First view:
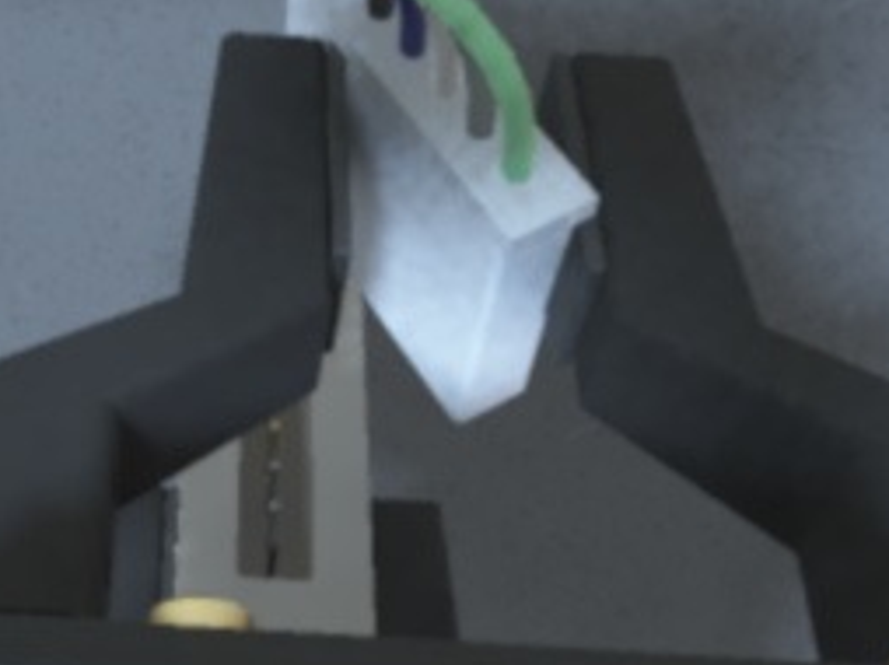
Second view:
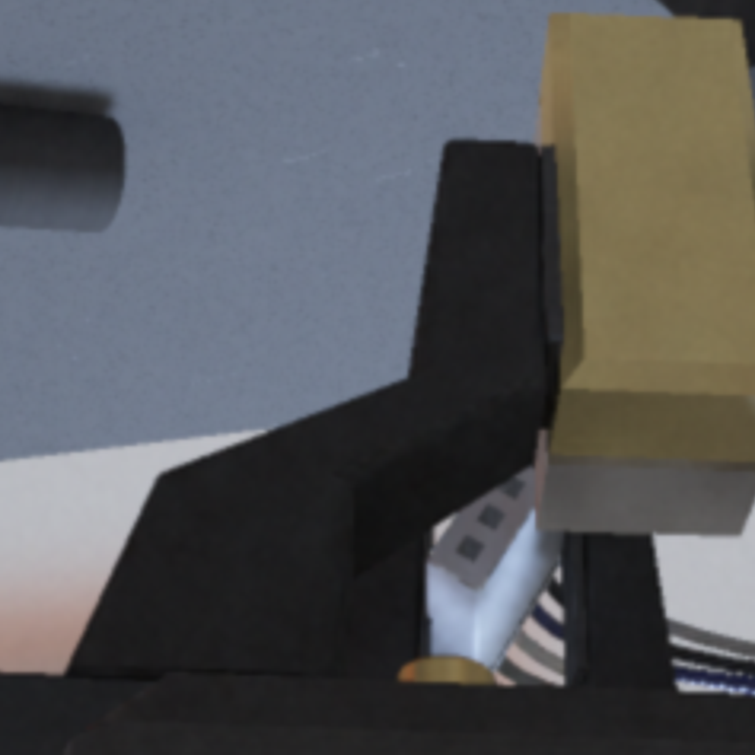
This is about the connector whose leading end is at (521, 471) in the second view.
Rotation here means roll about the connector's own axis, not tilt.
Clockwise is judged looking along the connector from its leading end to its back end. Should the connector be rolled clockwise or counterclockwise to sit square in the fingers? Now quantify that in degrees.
Counterclockwise, 31°
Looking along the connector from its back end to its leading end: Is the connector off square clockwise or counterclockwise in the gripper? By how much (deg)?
Counterclockwise, 31°
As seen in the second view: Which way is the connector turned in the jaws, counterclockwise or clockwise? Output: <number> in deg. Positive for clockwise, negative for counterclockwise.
+31
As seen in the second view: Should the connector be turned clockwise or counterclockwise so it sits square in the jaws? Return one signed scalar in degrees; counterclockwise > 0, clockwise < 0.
+31
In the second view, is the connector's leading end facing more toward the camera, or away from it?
Toward
